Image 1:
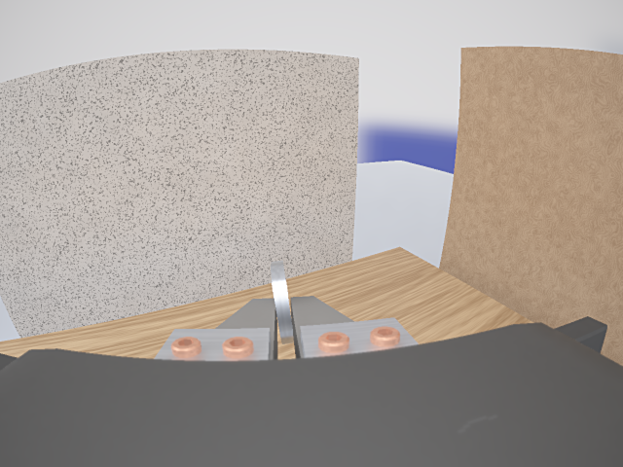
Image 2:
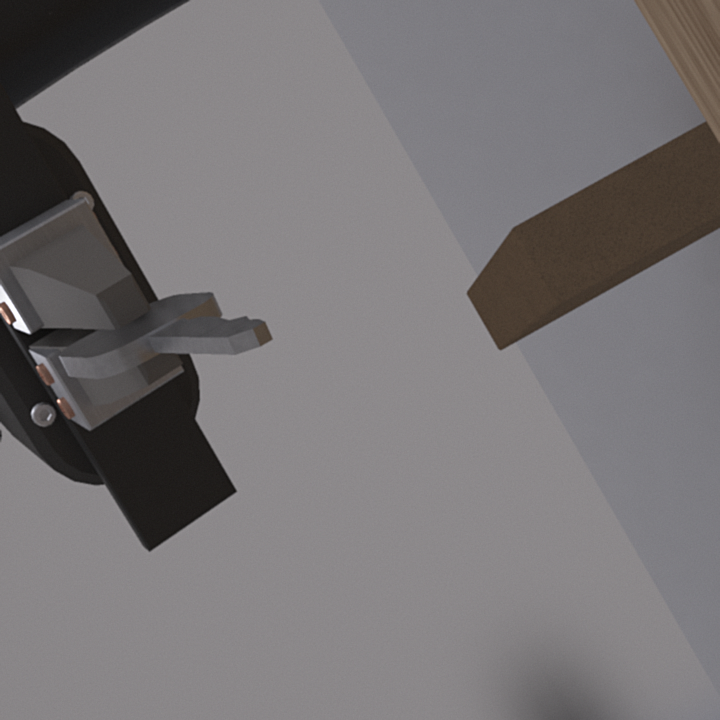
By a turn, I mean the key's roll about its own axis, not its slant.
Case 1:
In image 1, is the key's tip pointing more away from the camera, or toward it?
Away
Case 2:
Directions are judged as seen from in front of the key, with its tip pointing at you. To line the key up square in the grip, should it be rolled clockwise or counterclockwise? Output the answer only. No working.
Counterclockwise
